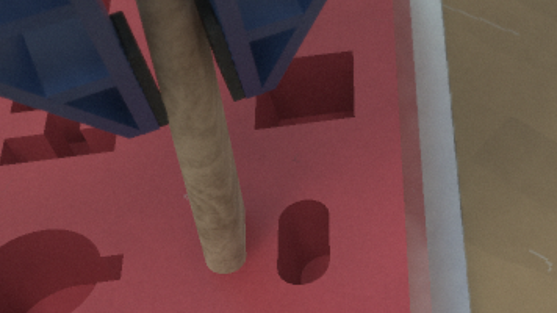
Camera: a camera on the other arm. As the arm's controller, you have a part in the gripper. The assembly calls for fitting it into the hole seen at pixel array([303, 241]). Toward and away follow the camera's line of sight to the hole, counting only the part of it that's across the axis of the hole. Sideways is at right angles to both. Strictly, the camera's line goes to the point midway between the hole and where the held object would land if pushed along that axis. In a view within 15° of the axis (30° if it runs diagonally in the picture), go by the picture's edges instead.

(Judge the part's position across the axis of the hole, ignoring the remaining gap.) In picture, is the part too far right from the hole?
No
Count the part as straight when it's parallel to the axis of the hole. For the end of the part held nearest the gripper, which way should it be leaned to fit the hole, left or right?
left
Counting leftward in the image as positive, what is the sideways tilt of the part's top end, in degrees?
-7°
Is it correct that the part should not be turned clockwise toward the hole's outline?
No
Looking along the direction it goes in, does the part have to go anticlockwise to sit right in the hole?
No
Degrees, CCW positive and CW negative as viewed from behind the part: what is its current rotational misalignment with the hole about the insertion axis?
3°
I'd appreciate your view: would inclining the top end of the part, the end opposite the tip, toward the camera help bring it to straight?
No
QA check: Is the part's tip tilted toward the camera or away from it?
The tip is tilted 6° away from the camera.
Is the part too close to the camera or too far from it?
Too far
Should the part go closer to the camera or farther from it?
Closer
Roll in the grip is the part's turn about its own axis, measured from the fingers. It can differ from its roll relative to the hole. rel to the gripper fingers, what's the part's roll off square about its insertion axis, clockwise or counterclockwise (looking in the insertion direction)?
clockwise
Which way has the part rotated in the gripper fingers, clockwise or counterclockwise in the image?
Clockwise
